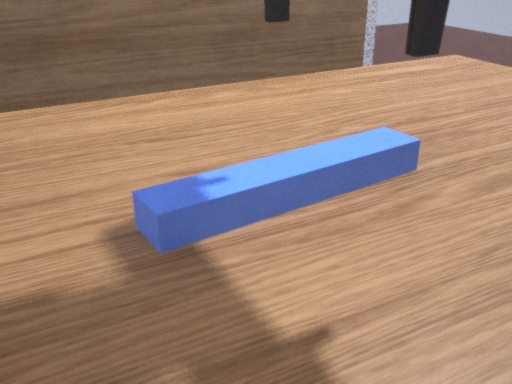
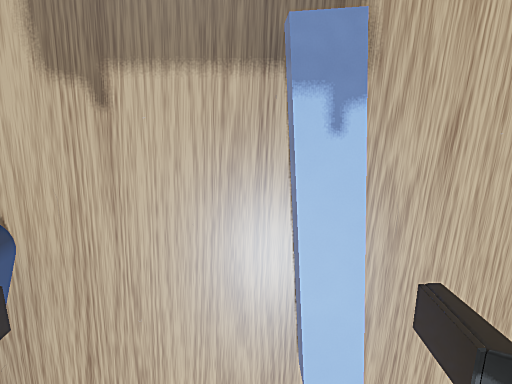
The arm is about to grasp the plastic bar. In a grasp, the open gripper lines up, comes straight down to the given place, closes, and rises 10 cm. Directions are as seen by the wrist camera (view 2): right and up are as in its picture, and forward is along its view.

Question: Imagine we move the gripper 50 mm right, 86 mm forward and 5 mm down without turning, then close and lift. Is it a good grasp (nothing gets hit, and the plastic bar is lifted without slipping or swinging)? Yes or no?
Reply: No

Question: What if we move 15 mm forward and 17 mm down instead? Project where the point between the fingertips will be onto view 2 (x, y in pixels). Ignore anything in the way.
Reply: (219, 348)

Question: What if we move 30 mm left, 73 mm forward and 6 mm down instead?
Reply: (169, 266)
